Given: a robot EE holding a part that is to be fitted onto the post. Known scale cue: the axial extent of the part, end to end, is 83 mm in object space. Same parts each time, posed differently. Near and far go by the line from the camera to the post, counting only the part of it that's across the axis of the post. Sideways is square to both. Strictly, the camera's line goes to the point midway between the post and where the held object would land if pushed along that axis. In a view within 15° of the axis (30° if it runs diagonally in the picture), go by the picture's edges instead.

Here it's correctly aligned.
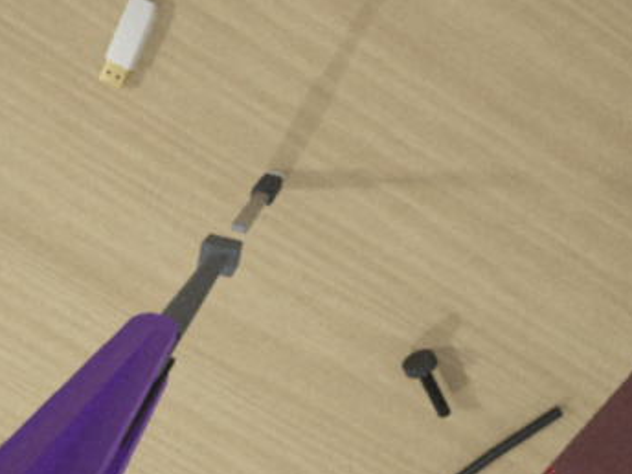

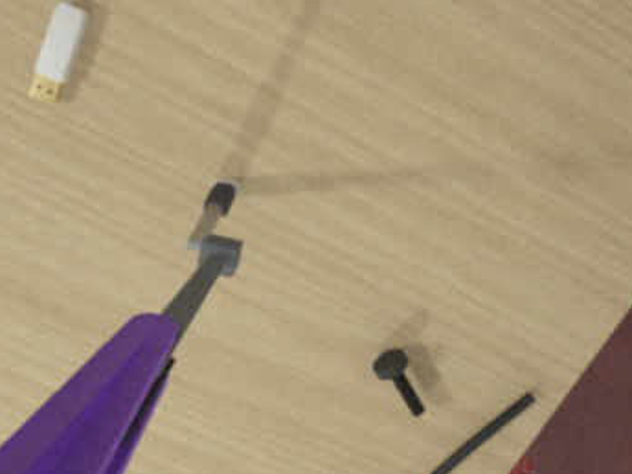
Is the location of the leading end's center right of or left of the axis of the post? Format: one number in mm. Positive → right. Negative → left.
10

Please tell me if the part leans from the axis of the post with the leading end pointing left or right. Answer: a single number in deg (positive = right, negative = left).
5
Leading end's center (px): (223, 250)
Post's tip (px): (195, 246)
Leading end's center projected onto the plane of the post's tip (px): (227, 241)
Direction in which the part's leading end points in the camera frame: [0.10, -0.23, 0.97]
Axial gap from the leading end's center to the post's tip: 9 mm

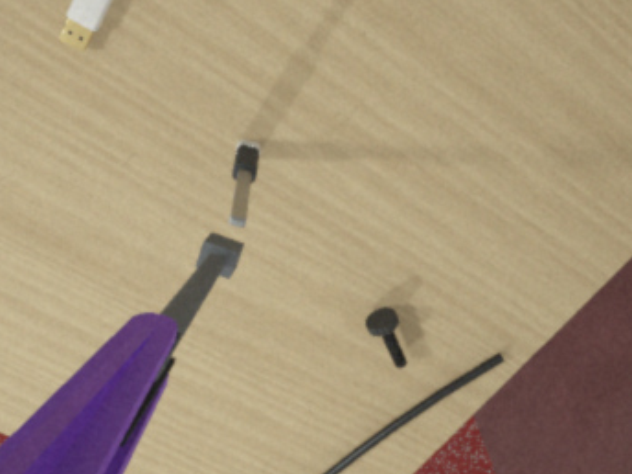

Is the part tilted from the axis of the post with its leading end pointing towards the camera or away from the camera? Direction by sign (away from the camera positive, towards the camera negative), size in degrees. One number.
8

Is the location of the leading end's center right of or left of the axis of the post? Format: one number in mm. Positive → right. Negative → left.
-3

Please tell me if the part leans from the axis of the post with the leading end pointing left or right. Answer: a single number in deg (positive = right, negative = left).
10
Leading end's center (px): (223, 250)
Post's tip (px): (237, 223)
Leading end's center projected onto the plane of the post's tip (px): (228, 221)
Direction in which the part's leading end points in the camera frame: [0.10, -0.23, 0.97]
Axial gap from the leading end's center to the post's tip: 23 mm

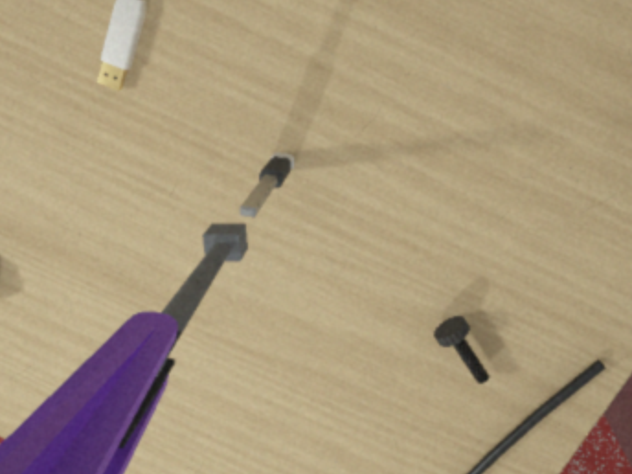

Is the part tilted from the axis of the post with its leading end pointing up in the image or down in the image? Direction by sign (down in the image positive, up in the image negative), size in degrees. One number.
-2

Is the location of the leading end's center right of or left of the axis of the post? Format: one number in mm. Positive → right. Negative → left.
-1

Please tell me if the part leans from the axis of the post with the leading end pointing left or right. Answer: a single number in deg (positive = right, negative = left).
1
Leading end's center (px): (229, 236)
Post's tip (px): (247, 212)
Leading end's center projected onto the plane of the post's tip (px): (244, 214)
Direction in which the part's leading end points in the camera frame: [0.13, -0.30, 0.95]
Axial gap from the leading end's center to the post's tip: 25 mm

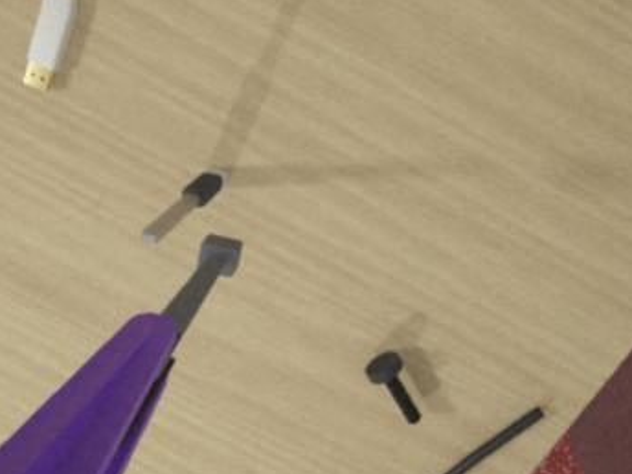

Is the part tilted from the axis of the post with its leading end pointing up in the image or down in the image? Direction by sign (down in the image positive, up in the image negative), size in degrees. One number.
2

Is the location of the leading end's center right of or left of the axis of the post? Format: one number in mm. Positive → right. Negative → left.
28

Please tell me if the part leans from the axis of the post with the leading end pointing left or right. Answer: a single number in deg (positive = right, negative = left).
-2
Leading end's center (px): (223, 250)
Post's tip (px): (149, 237)
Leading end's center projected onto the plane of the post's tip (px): (224, 249)
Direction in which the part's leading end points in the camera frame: [0.10, -0.23, 0.97]
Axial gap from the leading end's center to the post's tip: 0 mm

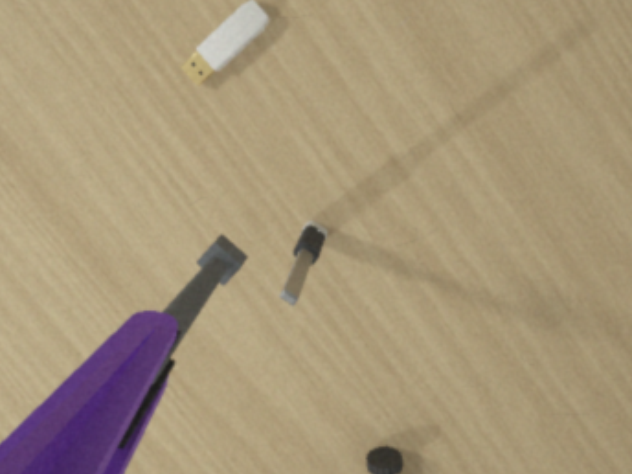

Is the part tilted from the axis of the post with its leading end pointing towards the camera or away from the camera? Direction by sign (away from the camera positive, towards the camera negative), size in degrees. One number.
0

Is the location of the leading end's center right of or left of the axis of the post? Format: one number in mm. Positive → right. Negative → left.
-28

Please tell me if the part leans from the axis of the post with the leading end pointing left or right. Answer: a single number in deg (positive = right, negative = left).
0
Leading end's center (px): (226, 254)
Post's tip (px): (288, 298)
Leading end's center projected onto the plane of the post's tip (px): (229, 250)
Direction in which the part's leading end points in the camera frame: [0.11, -0.21, 0.97]
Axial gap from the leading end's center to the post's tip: 5 mm

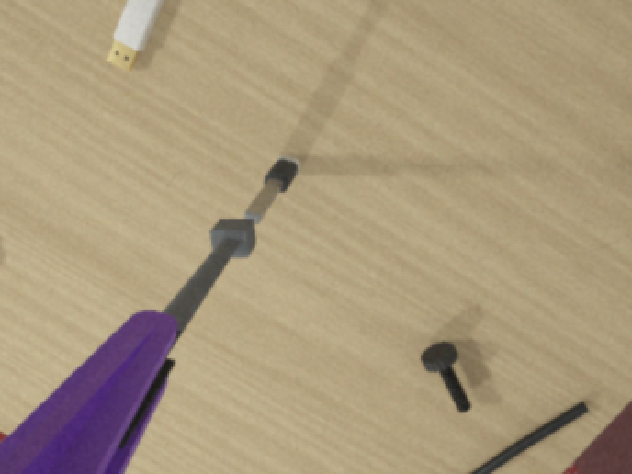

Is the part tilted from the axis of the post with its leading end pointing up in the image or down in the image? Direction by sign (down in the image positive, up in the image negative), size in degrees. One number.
-4

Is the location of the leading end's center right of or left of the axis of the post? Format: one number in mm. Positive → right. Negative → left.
-1

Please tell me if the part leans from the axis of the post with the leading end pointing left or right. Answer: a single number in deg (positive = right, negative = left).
3
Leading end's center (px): (238, 231)
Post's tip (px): (251, 218)
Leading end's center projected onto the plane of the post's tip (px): (247, 218)
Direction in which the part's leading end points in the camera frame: [0.17, -0.32, 0.93]
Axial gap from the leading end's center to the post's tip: 15 mm
